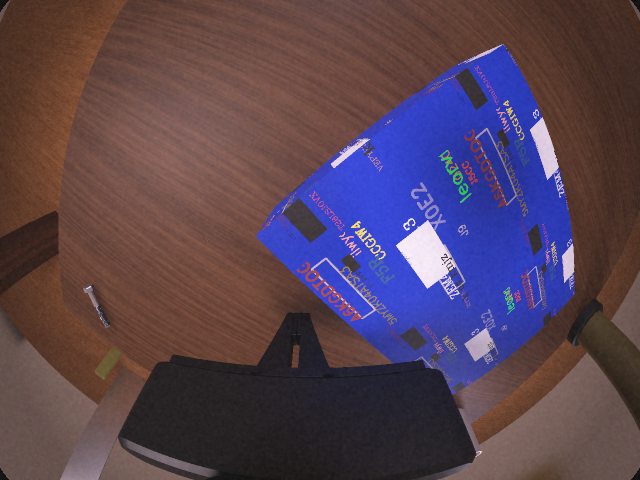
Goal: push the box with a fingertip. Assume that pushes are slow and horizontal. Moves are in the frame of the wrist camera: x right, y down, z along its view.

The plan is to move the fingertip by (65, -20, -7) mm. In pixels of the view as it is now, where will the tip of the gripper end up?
(401, 289)

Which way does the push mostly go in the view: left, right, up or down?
right

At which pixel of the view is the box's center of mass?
(470, 261)

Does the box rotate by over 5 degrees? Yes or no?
No

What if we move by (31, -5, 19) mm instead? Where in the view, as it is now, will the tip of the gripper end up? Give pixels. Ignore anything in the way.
(343, 303)

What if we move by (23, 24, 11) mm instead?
(332, 344)

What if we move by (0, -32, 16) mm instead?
(300, 267)

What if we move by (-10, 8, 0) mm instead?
(284, 329)

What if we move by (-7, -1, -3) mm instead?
(287, 317)

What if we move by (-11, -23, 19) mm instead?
(284, 278)
